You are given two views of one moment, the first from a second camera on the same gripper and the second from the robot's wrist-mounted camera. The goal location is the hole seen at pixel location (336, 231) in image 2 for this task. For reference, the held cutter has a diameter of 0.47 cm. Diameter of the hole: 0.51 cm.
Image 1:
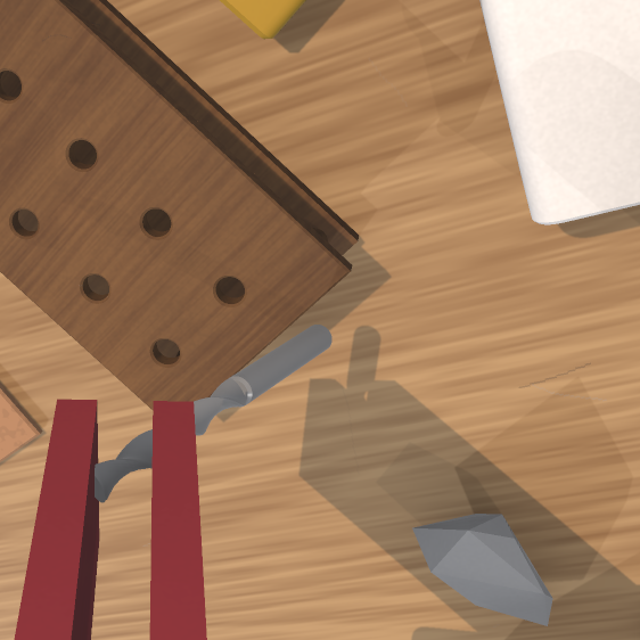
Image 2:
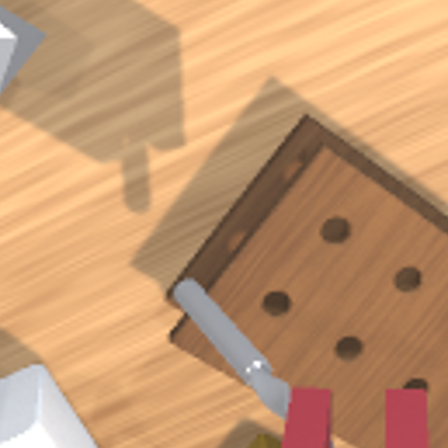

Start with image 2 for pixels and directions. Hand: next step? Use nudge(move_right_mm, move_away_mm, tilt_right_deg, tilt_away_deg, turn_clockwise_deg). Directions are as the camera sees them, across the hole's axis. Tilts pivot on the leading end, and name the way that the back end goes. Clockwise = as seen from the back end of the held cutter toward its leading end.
nudge(28.2, -1.7, -18, -8, 0)

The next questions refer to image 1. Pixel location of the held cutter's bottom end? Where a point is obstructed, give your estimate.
x=320, y=336

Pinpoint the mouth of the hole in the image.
x=165, y=352

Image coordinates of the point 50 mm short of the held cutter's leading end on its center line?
x=158, y=443

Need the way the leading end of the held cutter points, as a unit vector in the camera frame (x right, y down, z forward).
[0.60, -0.28, 0.75]

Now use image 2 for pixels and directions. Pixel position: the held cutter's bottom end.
x=185, y=290

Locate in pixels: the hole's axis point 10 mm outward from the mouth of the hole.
x=347, y=255

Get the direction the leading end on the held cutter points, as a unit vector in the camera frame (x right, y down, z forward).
[-0.49, -0.47, 0.73]

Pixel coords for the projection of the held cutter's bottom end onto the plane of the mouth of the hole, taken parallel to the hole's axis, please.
x=184, y=285

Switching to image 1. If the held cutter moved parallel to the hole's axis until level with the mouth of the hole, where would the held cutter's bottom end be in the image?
x=321, y=332

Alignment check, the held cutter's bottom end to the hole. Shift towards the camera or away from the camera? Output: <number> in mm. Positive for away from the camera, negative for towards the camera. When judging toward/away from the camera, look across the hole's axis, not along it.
15.5

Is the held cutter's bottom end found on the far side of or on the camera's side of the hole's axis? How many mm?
camera's side, 15.5 mm
